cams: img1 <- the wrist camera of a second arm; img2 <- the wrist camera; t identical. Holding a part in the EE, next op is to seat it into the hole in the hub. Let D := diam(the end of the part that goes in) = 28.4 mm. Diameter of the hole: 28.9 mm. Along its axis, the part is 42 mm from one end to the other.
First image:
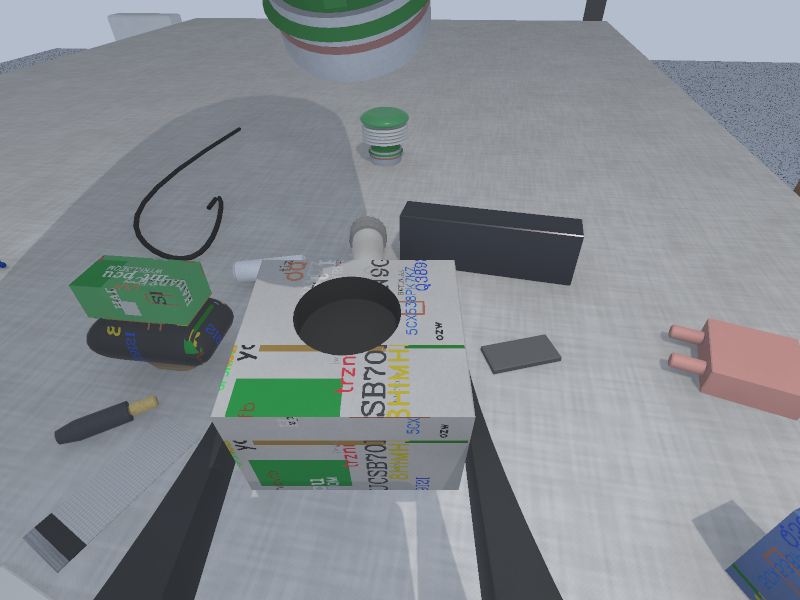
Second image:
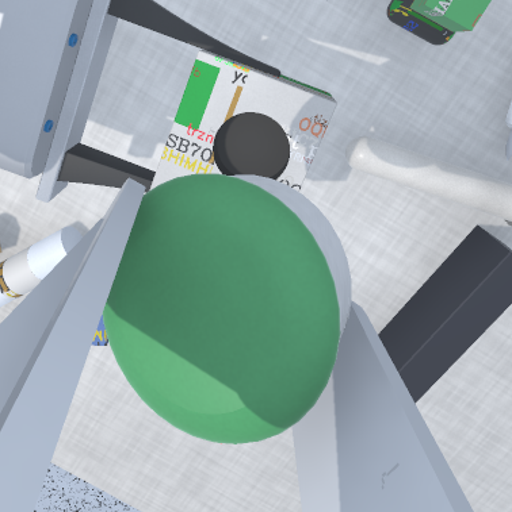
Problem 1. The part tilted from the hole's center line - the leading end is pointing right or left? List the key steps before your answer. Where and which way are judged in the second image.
Leading end at [278, 255]
30 mm back along its center line: [226, 290]
If it were straight, that would be at [271, 333]
The difference has a component of 53.3 px left
At about 5.79 px/mm, that's 53.3 / 5.79 = 9.2 mm
Its tail end leans asin(9.2 / 30) = 18° that way, so its leading end points right
Final answer: Right

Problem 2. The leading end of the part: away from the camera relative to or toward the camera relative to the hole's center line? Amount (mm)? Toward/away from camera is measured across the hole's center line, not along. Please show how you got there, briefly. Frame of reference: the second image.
The second image: leading end at [278, 255], hole at [250, 150]
The first image: leading end at [358, 34], hole at [347, 312]
Let g be the gap along the axis, d the offset away from the second image's camera, and s the offset to the right in the second image
s ≈ 14.7 mm
In the second image it looks 20.3 mm out along the axis: 0.24 g + 0.95 d - 0.18 s = 20.3
In the first image it looks 53.5 mm out along the axis: 0.69 g - 0.02 d + 0.72 s = 53.5
Solving: g = 62.4 mm, d = 8.4 mm
Final answer: Away, 8.4 mm

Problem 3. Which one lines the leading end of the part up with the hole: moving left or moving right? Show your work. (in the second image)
Leading end at [278, 255], hole at [250, 150]
Gap along the axis ≈ 62.4 mm
Pushed straight in, it lands at [284, 180]
Its miss has a component of 39.7 px right
Scale that way ≈ 2.71 px/mm
Offset = 39.7 / 2.71 = 14.6 mm
Final answer: Left

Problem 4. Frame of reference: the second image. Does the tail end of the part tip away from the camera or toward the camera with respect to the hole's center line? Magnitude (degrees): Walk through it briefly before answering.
Leading end at [278, 255]
30 mm back along its center line: [226, 290]
If it were straight, that would be at [271, 333]
The difference has a component of 23.2 px toward the camera
At about 5.14 px/mm, that's 23.2 / 5.14 = 4.5 mm
Its tail end leans asin(4.5 / 30) = 9° that way, so its leading end points away from the camera
Final answer: Toward, 9°

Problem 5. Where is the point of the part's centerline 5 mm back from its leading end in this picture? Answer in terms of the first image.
[353, 8]

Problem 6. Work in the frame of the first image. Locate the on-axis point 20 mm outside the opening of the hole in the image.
[340, 254]

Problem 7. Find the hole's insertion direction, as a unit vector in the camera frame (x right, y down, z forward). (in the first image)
[0.00, 0.71, 0.71]

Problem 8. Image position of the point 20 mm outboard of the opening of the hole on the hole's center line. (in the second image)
[245, 163]

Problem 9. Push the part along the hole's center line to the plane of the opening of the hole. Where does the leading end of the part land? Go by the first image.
[372, 273]

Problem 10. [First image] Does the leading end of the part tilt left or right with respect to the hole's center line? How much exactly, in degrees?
Right, 8°

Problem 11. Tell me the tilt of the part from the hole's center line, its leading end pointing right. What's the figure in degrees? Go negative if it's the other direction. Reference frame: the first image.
8
